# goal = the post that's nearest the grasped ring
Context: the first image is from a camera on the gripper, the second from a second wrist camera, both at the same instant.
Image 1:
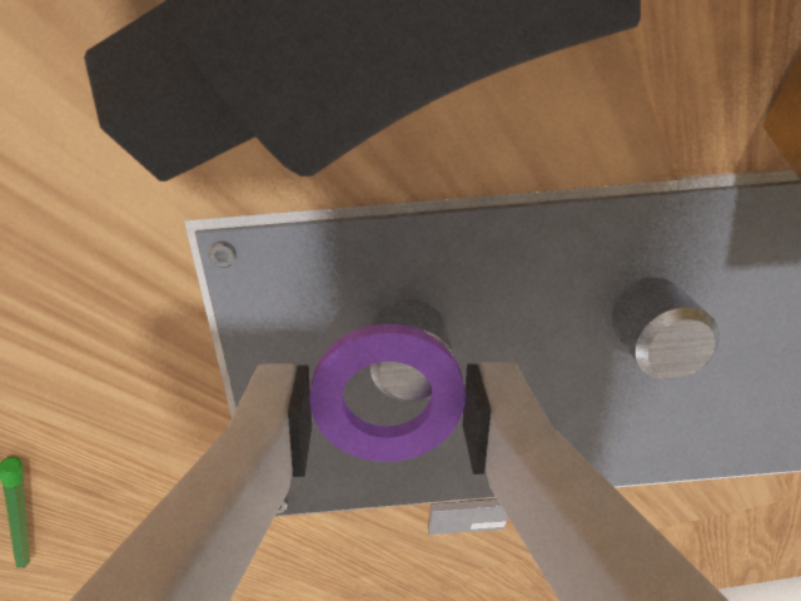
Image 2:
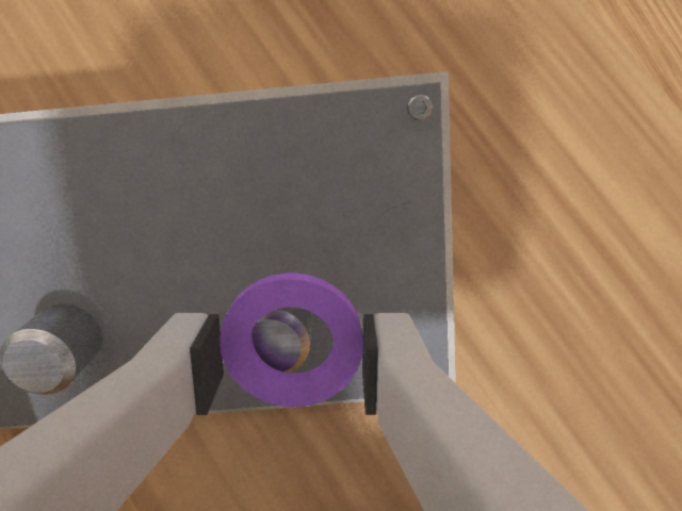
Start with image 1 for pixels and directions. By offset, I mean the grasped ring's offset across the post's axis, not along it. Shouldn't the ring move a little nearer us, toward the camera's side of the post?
Yes
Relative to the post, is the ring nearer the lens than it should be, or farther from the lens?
Farther
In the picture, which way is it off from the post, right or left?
left
